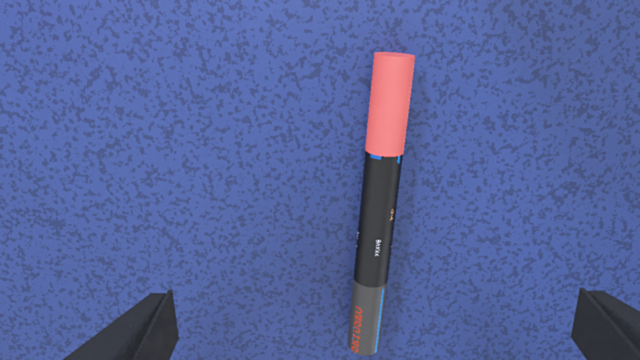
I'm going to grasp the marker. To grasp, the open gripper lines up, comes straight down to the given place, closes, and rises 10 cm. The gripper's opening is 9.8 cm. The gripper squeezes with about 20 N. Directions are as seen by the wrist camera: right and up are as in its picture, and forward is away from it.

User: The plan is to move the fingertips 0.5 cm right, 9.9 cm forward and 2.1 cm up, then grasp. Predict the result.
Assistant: It's held firmly, and lifts cleanly.
